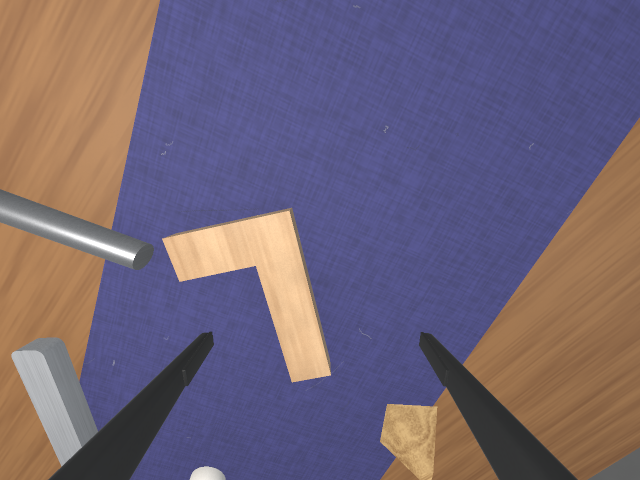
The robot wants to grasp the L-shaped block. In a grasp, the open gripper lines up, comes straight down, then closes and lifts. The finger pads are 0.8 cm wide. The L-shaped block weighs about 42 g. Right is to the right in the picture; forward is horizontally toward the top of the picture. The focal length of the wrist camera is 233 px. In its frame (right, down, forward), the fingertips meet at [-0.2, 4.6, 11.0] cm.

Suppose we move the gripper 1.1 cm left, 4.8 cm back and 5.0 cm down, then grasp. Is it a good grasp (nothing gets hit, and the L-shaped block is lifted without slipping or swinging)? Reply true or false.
true
